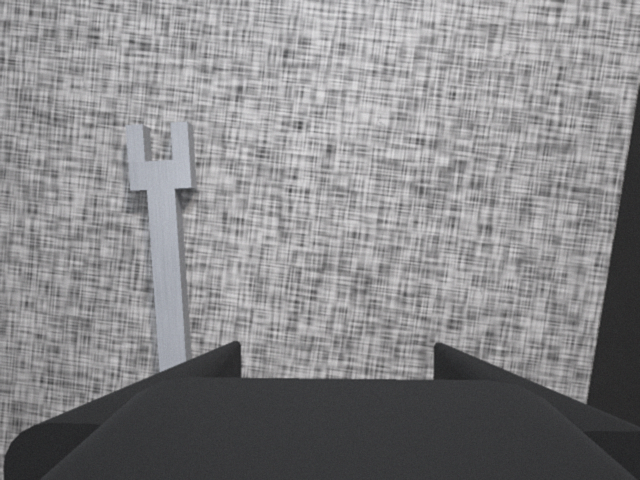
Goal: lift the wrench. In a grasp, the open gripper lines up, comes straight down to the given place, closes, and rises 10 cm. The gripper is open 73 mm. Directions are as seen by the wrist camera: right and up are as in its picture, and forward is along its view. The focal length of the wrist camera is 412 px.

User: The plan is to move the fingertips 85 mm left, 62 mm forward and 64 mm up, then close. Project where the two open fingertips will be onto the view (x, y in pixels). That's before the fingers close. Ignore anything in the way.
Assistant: [103, 208] and [239, 207]

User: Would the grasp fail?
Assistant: No
